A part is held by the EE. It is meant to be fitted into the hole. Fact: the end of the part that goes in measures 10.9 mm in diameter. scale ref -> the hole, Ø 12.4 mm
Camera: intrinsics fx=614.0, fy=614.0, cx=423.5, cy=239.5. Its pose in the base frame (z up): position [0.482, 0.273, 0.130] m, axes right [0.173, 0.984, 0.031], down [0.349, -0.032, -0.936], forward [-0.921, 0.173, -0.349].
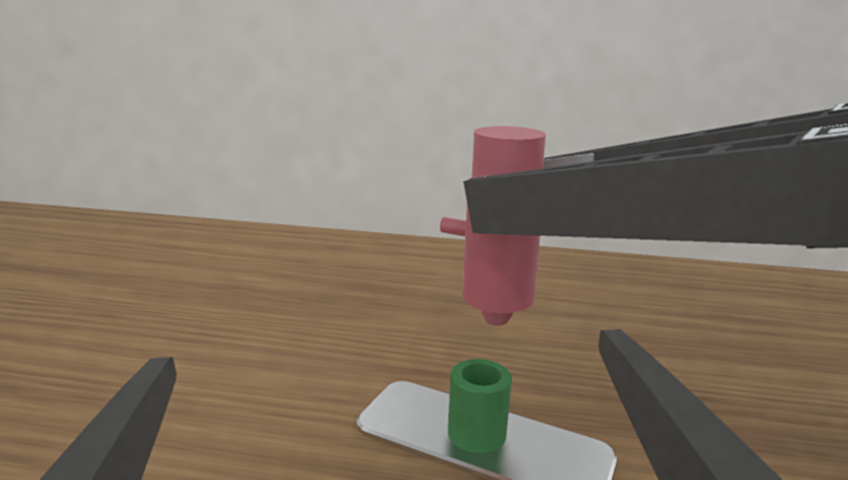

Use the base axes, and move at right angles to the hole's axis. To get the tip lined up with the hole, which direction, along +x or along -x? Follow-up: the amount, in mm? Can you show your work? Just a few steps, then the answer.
Move right ≈ -3.5 mm, along [0.31, 0.95, 0.00]
Move farther from the camera ≈ -23.3 mm, along [-0.95, 0.31, 0.00]
x: -3.5 × 0.31 + -23.3 × -0.95 = 21.0 mm
So: +x, 21.0 mm
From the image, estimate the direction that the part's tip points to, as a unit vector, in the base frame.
[0.00, 0.01, -1.00]
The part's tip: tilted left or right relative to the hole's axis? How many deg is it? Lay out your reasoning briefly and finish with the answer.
Tip at (496, 320)
50 mm back along its center line: (506, 177)
If it were straight, that would be at (508, 177)
The difference has a component of 1.4 px left
At about 3.24 px/mm, that's 1.4 / 3.24 = 0.4 mm
Its tail end leans asin(0.4 / 50) = 0° that way
So: 0 degrees
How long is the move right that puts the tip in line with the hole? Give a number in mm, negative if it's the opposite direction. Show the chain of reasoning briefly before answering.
Tip at (496, 320), hole at (481, 374)
Gap along the axis ≈ 6.9 mm
Pushed straight in, it lands at (494, 338)
Its miss has a component of 10.9 px right
Scale that way ≈ 3.09 px/mm
Offset = 10.9 / 3.09 = 3.5 mm
So: -3.5
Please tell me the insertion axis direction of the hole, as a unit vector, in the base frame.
[0.00, 0.00, -1.00]
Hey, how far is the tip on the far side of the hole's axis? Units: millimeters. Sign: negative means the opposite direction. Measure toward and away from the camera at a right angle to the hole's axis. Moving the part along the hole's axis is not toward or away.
23.3
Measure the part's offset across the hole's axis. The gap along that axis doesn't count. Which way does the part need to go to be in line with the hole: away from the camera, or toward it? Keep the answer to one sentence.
It needs to go toward the camera.
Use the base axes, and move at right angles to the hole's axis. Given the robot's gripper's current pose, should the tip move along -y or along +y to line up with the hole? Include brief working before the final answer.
Move right ≈ -3.5 mm, along [0.31, 0.95, 0.00]
Move farther from the camera ≈ -23.3 mm, along [-0.95, 0.31, 0.00]
y: -3.5 × 0.95 + -23.3 × 0.31 = -10.5 mm
So: -y
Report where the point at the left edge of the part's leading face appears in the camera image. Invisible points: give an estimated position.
(485, 319)
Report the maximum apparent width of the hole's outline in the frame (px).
40 px
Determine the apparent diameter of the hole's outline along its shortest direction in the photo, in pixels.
22 px
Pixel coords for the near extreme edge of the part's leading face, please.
(496, 325)
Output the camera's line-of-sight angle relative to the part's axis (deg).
63 degrees
